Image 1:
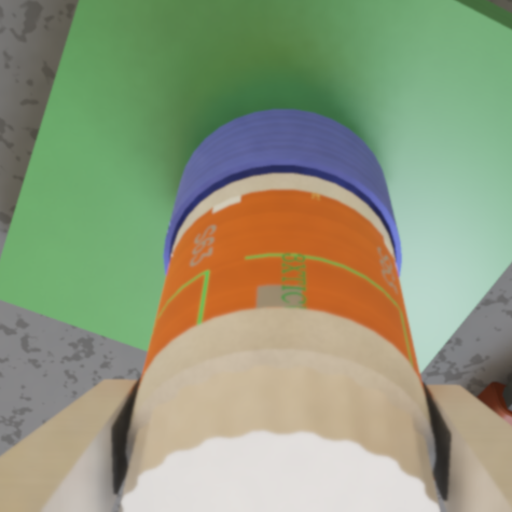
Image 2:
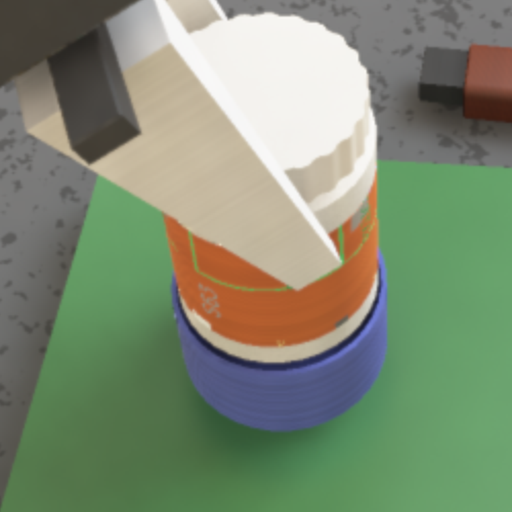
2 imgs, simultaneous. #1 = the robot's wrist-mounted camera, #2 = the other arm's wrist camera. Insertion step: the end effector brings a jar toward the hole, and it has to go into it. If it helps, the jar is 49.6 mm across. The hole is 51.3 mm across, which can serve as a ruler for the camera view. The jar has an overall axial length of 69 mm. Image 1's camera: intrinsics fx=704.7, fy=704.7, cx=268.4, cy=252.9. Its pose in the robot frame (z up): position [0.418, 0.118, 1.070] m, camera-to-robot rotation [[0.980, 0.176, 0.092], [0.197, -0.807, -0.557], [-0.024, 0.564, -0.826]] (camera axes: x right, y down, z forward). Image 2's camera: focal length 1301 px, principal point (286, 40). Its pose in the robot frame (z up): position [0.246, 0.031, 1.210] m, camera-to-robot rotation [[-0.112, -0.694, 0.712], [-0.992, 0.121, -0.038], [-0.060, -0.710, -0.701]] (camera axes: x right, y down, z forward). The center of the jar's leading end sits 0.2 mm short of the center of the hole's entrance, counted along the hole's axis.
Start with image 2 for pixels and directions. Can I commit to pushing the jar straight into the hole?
Yes. It's lined up and straight, so push it straight in.
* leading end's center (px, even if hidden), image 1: (282, 266)
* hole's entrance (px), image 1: (282, 266)
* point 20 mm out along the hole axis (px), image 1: (281, 323)
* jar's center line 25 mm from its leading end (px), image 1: (281, 340)
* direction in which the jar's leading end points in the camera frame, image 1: [0.02, -0.56, 0.83]
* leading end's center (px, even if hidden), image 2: (278, 279)
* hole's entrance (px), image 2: (278, 280)
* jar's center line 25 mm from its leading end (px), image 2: (271, 217)
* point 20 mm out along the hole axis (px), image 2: (273, 231)
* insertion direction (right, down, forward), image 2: [0.06, 0.71, 0.70]
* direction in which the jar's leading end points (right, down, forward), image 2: [0.06, 0.71, 0.70]
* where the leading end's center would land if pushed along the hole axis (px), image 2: (278, 279)
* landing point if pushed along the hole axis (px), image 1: (282, 266)

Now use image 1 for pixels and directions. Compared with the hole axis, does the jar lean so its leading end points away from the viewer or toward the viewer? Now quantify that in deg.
0.0 deg
